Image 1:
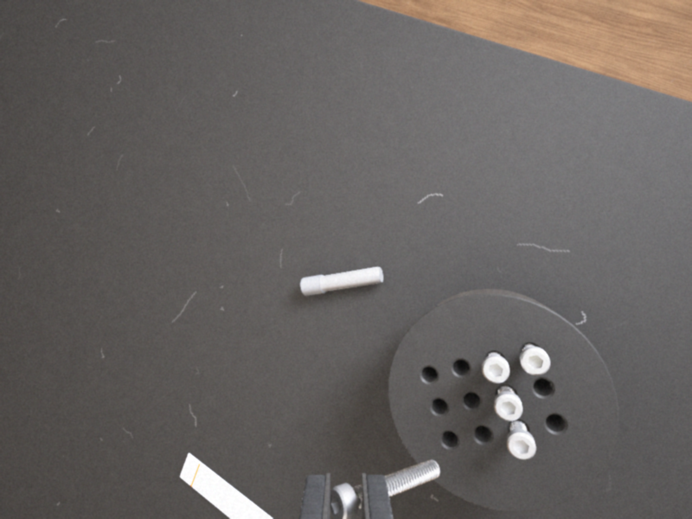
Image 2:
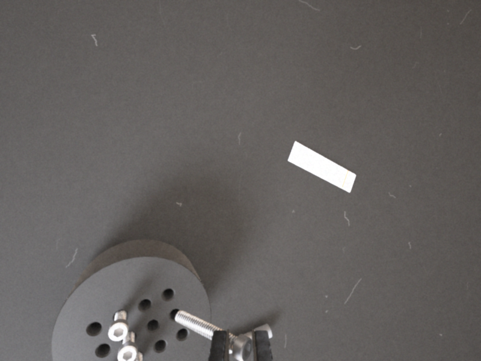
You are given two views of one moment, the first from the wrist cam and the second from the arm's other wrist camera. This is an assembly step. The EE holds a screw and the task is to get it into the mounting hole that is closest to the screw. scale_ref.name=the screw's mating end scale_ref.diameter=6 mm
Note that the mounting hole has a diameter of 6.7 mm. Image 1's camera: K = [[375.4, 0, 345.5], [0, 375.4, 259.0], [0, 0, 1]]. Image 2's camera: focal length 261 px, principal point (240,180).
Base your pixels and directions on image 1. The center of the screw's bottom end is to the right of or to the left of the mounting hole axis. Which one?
left

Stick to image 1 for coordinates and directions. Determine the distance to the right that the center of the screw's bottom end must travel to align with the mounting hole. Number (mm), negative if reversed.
3.0

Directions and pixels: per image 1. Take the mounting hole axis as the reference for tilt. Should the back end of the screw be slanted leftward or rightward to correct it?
It should be slanted rightward.

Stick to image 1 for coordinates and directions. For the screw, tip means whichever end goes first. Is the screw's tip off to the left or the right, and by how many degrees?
The right, 34.0°
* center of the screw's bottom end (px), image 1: (433,468)
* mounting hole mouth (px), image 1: (449,439)
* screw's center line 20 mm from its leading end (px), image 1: (391,484)
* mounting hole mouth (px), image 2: (168,294)
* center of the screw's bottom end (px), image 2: (179,315)
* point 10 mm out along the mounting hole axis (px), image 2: (170,302)
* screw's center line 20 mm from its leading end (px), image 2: (208,330)
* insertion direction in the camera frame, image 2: [-0.36, -0.02, 0.93]
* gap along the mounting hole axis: 25.7 mm
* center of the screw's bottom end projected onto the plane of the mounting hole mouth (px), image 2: (173,294)
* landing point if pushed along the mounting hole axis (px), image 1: (442,438)
